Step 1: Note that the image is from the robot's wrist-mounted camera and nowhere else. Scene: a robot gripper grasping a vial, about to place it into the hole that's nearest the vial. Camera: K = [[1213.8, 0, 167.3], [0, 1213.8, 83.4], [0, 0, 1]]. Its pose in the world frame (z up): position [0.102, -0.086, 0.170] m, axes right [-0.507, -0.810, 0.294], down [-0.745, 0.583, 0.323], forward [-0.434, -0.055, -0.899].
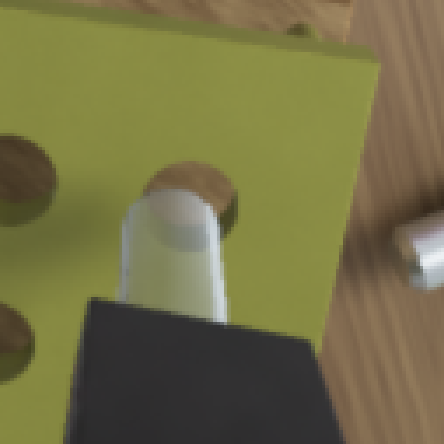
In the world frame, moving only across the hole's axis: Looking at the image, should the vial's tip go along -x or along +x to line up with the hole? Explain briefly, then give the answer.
Move right ≈ 2.4 mm, along [-0.49, -0.82, 0.29]
Move to the far side ≈ 0.7 mm, along [-0.85, 0.52, 0.05]
x: 2.4 × -0.49 + 0.7 × -0.85 = -1.8 mm
So: -x

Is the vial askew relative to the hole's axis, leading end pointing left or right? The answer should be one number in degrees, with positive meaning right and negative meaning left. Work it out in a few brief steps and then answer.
Leading end at (170, 229)
10 mm back along its center line: (170, 266)
If it were straight, that would be at (170, 266)
The difference has a component of 0.0 px right
At about 9.12 px/mm, that's 0.0 / 9.12 = 0.0 mm
Its tail end leans asin(0.0 / 10) = 0° that way
So: 0

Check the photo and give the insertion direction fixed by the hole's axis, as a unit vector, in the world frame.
[-0.20, -0.22, -0.95]

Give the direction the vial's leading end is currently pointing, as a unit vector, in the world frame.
[-0.20, -0.22, -0.95]

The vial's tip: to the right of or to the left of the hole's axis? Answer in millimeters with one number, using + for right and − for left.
-2.4

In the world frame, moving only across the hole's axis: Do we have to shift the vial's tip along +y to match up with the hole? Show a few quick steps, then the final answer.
Move right ≈ 2.4 mm, along [-0.49, -0.82, 0.29]
Move to the far side ≈ 0.7 mm, along [-0.85, 0.52, 0.05]
y: 2.4 × -0.82 + 0.7 × 0.52 = -1.6 mm
So: no

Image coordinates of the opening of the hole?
(189, 207)

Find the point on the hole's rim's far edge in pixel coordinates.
(190, 251)

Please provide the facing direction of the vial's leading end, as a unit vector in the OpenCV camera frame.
[0.00, -0.29, 0.96]

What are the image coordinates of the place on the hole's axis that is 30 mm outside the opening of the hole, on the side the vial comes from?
(194, 323)

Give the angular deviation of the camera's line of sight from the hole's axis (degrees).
23°

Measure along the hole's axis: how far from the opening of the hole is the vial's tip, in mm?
8.2 mm

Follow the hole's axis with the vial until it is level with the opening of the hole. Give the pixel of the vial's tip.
(170, 202)

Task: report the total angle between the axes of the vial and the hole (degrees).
0°
